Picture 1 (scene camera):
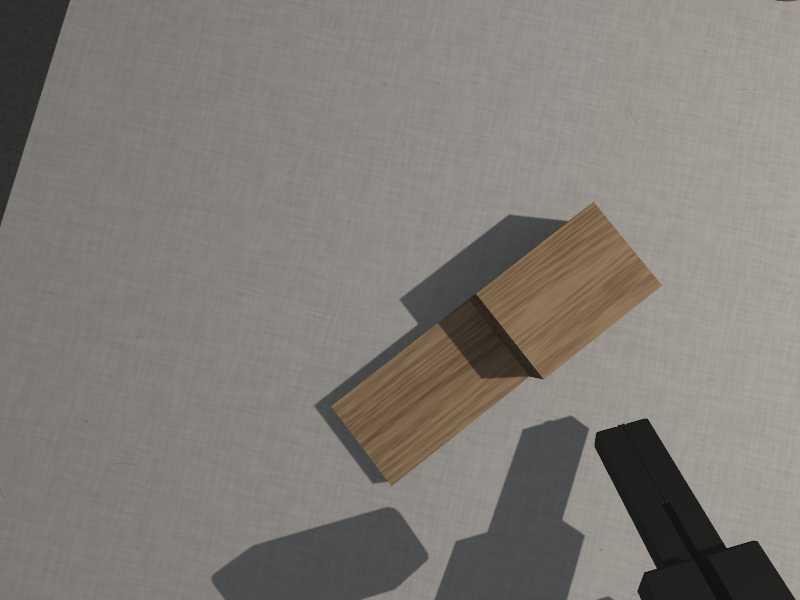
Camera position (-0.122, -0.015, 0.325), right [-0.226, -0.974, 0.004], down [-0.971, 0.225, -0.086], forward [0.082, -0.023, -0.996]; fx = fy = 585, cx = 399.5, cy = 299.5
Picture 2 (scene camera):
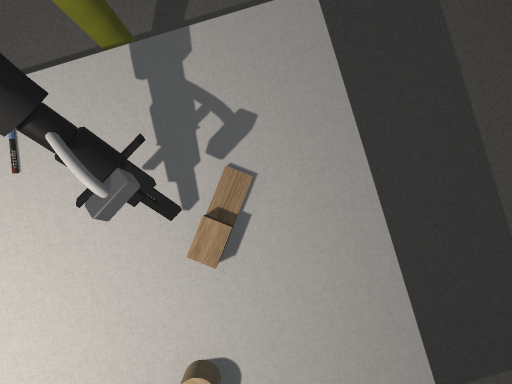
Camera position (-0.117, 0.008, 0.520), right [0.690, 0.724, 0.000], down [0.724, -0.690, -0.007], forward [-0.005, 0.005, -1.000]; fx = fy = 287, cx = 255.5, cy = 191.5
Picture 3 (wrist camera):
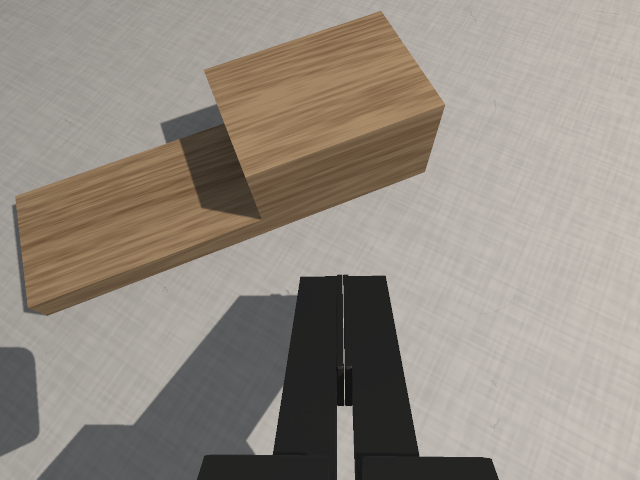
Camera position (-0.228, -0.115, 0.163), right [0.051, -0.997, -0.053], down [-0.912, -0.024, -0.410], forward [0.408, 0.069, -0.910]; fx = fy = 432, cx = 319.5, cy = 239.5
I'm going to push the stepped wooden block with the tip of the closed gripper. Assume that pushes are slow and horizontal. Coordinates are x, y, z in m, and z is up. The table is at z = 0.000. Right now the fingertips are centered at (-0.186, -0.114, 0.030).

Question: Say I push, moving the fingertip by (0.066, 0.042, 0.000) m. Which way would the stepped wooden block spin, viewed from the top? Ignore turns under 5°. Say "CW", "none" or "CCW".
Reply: CW
